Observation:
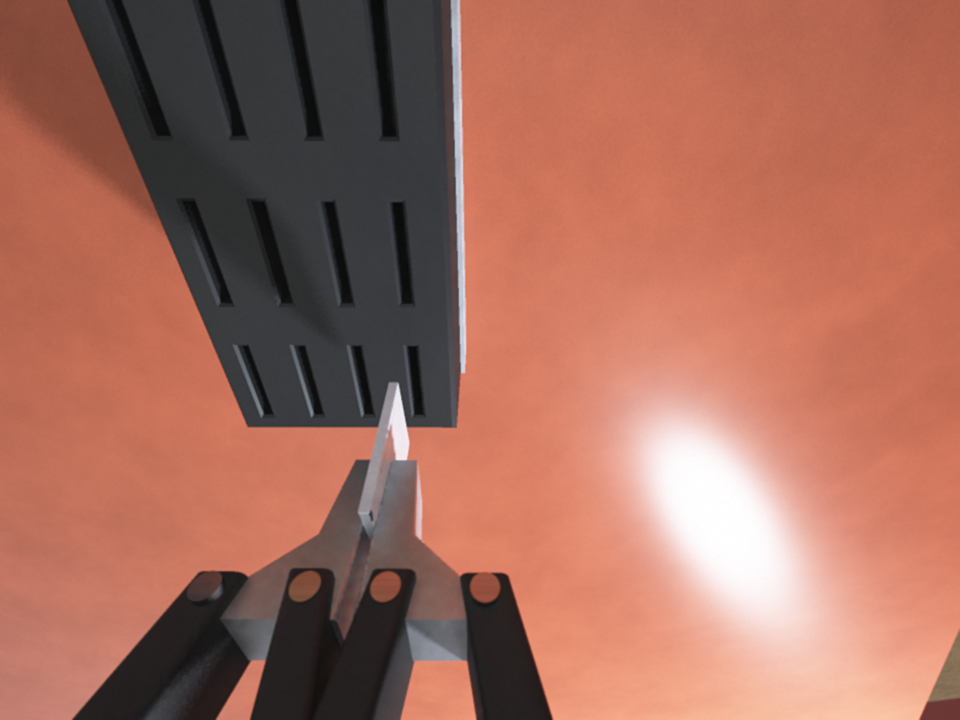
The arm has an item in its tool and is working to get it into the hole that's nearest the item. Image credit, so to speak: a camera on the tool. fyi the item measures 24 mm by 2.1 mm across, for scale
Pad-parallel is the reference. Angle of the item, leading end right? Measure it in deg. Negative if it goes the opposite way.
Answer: 0
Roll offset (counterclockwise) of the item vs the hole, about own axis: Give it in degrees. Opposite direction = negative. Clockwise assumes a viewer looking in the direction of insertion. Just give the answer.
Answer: 0
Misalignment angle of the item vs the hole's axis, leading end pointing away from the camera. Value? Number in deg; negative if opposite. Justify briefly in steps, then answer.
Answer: If it were straight, the item would be seen about 42° from end-on
It's seen about 51° from end-on
Its tail end leans 51 - 42 = 9° away from the camera, so its leading end points toward the camera
So: -9
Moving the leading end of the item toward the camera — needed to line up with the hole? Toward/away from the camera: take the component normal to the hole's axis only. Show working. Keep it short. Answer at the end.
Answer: Leading end at [400, 414], hole at [415, 383]
Gap along the axis ≈ 15.5 mm
Pushed straight in, it lands at [409, 379]
Its miss has a component of 2.8 px toward the camera
Scale that way ≈ 2.77 px/mm
Offset = 2.8 / 2.77 = 1.0 mm
So: no
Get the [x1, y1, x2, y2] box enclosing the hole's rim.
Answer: [405, 347, 423, 416]
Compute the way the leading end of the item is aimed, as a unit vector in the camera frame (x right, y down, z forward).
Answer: [0.00, -0.68, 0.74]
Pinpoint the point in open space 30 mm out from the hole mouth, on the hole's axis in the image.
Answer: [396, 462]
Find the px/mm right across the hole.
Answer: 3.5
